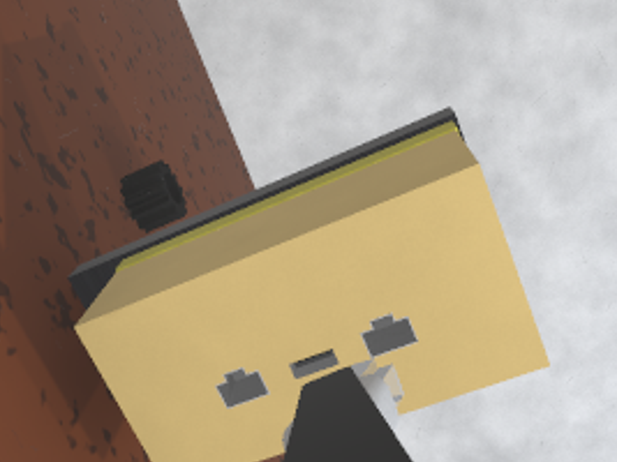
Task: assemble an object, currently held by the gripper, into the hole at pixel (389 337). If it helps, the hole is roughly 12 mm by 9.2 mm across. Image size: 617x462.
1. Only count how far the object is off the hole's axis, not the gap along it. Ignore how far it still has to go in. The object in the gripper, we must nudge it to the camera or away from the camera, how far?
Away from the camera, 6 mm.

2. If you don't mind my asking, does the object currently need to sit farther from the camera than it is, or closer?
farther

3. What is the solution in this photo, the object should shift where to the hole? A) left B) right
B

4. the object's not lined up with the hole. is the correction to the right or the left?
to the right
